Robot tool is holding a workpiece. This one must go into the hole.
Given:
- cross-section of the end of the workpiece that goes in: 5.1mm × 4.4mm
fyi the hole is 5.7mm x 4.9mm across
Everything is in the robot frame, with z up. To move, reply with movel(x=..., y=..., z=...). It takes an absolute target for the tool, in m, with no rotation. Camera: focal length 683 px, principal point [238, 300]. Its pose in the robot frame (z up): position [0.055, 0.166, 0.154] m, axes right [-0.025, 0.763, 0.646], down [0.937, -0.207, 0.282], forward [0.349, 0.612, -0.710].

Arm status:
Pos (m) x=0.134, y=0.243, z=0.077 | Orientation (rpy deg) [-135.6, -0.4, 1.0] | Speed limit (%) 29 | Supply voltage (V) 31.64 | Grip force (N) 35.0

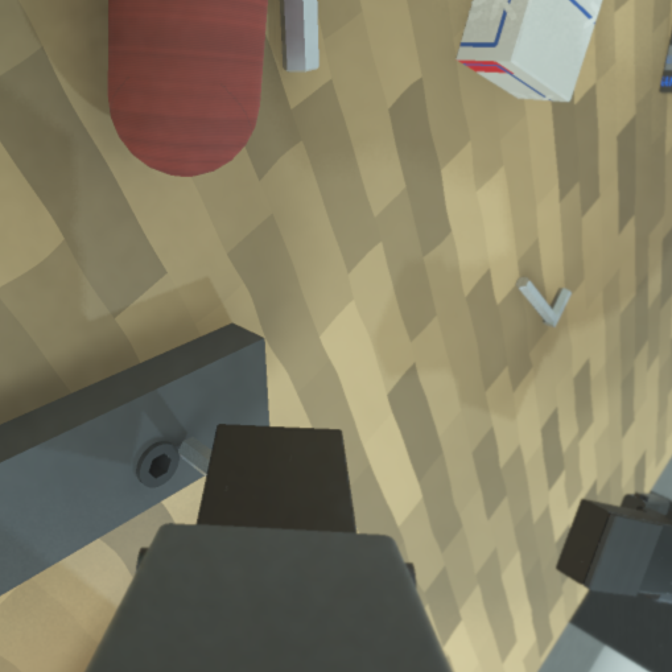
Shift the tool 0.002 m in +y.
movel(x=0.134, y=0.245, z=0.077)

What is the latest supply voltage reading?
31.64 V

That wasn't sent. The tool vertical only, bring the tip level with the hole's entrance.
movel(x=0.134, y=0.243, z=0.077)
